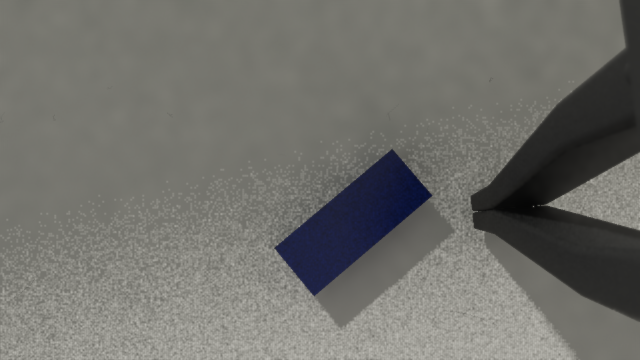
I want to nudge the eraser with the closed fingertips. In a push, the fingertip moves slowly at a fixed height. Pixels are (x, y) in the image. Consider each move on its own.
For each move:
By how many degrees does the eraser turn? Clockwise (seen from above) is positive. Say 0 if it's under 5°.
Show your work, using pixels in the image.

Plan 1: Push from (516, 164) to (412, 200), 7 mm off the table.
Center of mass: (352, 222)
The line of the push goes through the center of mass.
That leaves almost no lever to turn it.
Answer: 0

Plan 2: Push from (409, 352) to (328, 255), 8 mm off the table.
Center of mass: (352, 222)
Looking along the push, its line passes 15 mm left of the center of mass.
Pushing on the left turns it clockwise.
Answer: 28

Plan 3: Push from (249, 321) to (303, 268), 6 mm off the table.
Center of mass: (352, 222)
The line of the push goes through the center of mass.
That leaves almost no lever to turn it.
Answer: 0

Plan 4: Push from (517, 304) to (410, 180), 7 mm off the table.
Center of mass: (352, 222)
Looking along the push, its line passes 26 mm right of the center of mass.
Pushing on the right turns it counterclockwise.
Answer: -28

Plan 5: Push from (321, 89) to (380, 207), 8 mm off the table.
Center of mass: (352, 222)
Looking along the push, its line passes 12 mm left of the center of mass.
Pushing on the left turns it clockwise.
Answer: 37

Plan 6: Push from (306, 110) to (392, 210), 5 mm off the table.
Center of mass: (352, 222)
Looking along the push, its line passes 14 mm left of the center of mass.
Pushing on the left turns it clockwise.
Answer: 44
